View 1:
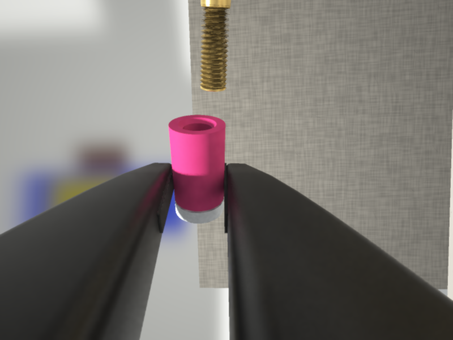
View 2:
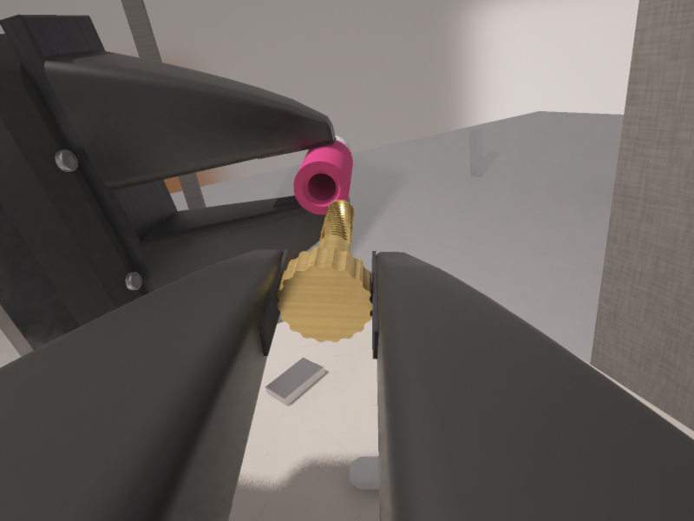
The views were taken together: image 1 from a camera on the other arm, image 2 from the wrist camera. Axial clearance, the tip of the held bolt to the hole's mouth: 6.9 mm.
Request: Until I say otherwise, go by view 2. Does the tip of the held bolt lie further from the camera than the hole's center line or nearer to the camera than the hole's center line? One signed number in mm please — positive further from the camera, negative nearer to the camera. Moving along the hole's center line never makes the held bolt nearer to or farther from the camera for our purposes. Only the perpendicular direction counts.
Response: +1.3
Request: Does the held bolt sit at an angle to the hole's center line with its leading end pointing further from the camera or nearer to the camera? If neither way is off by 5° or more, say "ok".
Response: ok
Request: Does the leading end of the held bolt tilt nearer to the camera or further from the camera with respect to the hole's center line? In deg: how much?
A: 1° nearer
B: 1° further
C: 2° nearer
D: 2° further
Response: C
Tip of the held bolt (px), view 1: (213, 88)
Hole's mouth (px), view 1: (197, 123)
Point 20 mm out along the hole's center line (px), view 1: (194, 21)
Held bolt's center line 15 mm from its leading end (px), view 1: (215, 11)
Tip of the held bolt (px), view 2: (340, 211)
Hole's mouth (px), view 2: (321, 188)
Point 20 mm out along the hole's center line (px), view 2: (309, 227)
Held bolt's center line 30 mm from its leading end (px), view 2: (325, 298)
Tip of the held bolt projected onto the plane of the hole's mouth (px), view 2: (342, 199)
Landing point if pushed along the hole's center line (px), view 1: (213, 117)
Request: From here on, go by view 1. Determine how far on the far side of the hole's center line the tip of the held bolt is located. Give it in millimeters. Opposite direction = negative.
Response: +4.0
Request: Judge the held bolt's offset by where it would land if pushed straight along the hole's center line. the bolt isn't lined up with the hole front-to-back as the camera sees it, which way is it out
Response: back, away from the camera
